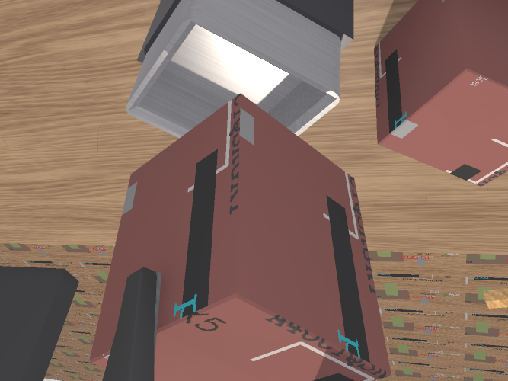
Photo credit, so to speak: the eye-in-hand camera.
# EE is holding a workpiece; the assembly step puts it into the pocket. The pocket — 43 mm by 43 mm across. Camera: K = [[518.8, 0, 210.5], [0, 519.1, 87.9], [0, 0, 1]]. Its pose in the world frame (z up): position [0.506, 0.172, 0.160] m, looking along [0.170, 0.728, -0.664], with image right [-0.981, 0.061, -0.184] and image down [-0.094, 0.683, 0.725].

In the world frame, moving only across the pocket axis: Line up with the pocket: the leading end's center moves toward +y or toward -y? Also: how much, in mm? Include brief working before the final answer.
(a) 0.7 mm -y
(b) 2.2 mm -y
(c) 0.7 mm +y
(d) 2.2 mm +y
Move to the right ≈ -8.2 mm, along [-0.99, 0.15, 0.00]
Move further from the camera ≈ 3.5 mm, along [0.15, 0.99, 0.00]
y: -8.2 × 0.15 + 3.5 × 0.99 = 2.2 mm
Answer: d
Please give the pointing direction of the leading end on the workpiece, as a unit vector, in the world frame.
[0.13, 0.10, -0.99]
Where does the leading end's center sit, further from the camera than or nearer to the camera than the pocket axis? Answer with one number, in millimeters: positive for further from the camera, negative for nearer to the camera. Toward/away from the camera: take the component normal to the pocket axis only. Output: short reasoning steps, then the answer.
Leading end at [240, 175], pocket at [225, 105]
Gap along the axis ≈ 25.5 mm
Pushed straight in, it lands at [253, 103]
Its miss has a component of 7.5 px nearer to the camera
Scale that way ≈ 2.17 px/mm
Offset = 7.5 / 2.17 = 3.5 mm
Answer: -3.5
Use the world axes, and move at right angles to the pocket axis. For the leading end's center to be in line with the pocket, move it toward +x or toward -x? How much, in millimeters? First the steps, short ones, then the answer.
Move to the right ≈ -8.2 mm, along [-0.99, 0.15, 0.00]
Move further from the camera ≈ 3.5 mm, along [0.15, 0.99, 0.00]
x: -8.2 × -0.99 + 3.5 × 0.15 = 8.6 mm
Answer: +x, 8.6 mm
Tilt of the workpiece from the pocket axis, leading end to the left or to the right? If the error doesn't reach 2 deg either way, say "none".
left
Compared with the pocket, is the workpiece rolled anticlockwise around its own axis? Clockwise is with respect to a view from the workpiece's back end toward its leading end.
no
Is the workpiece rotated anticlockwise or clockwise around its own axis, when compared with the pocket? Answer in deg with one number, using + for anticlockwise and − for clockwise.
-14
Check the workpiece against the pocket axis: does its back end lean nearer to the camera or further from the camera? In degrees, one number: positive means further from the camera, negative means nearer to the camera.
-7
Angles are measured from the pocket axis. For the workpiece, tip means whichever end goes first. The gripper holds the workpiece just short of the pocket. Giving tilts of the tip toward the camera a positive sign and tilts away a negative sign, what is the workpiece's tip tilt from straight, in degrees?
-7°
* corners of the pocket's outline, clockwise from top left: [194, 28], [326, 99], [249, 164], [136, 110]
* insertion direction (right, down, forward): [0.18, -0.72, 0.66]
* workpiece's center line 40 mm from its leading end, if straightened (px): [213, 331]
